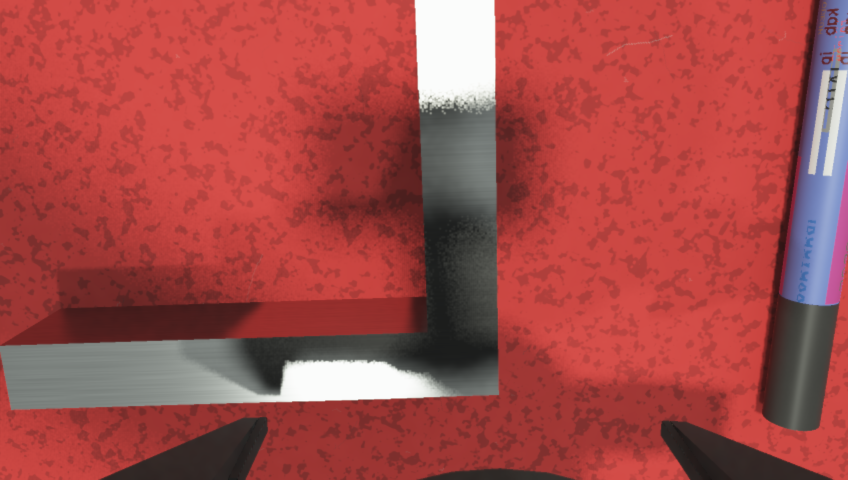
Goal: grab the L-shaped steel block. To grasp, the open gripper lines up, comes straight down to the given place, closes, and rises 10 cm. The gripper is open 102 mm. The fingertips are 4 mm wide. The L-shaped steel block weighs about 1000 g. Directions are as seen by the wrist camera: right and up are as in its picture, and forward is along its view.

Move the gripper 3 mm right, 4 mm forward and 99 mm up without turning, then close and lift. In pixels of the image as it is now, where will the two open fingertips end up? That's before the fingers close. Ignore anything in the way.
(281, 48) and (665, 51)

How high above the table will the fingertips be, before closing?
17 mm

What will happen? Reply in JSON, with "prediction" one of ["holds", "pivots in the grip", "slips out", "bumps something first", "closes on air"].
{"prediction": "pivots in the grip"}
